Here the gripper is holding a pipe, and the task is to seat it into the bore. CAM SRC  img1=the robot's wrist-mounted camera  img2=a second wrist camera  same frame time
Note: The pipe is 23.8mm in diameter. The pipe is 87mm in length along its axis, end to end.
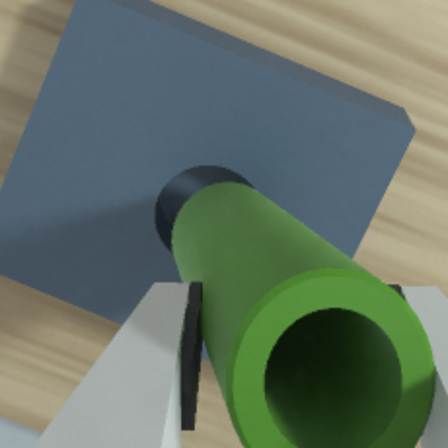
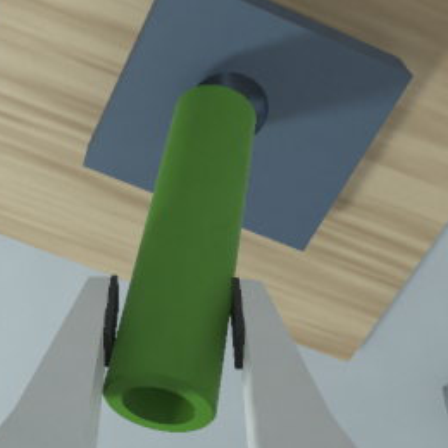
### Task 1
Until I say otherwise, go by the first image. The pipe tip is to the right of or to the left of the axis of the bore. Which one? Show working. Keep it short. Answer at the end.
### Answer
Tip at (227, 239), bore at (209, 217)
Gap along the axis ≈ 7.3 mm
Pushed straight in, it lands at (228, 223)
Its miss has a component of 19.7 px to the right
Scale that way ≈ 4.51 px/mm
Offset = 19.7 / 4.51 = 4.4 mm
Answer: Right
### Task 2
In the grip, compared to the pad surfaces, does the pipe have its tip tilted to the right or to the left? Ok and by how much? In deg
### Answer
9° left
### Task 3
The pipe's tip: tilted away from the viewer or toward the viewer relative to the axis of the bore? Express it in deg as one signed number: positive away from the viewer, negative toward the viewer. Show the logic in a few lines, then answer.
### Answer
Tip at (227, 239)
50 mm back along its center line: (271, 297)
If it were straight, that would be at (218, 397)
The difference has a component of 91.9 px toward the viewer
At about 5.89 px/mm, that's 91.9 / 5.89 = 15.6 mm
Its back end leans asin(15.6 / 50) = 18° that way, so its tip points away from the viewer
Answer: 18
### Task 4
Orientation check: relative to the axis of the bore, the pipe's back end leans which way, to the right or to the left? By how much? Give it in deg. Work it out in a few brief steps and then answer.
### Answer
Tip at (227, 239)
50 mm back along its center line: (271, 297)
If it were straight, that would be at (218, 397)
The difference has a component of 44.6 px to the right
At about 6.53 px/mm, that's 44.6 / 6.53 = 6.8 mm
Its back end leans asin(6.8 / 50) = 8° that way, so its tip points to the left
Answer: 8° right
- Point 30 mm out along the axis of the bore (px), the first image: (201, 291)
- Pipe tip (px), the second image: (215, 115)
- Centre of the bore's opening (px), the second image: (228, 109)
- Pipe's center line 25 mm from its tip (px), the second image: (202, 179)
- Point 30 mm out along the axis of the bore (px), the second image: (234, 158)
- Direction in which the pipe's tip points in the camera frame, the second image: [0.18, -0.63, 0.75]
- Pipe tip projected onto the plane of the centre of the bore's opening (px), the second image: (214, 104)
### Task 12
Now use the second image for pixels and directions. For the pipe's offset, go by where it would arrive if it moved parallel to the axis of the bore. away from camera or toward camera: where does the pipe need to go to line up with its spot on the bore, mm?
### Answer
away from camera, 1.9 mm
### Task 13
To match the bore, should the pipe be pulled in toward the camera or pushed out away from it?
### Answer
Pushed out
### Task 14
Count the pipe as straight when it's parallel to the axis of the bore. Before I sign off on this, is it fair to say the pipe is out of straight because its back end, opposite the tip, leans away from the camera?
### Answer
Yes
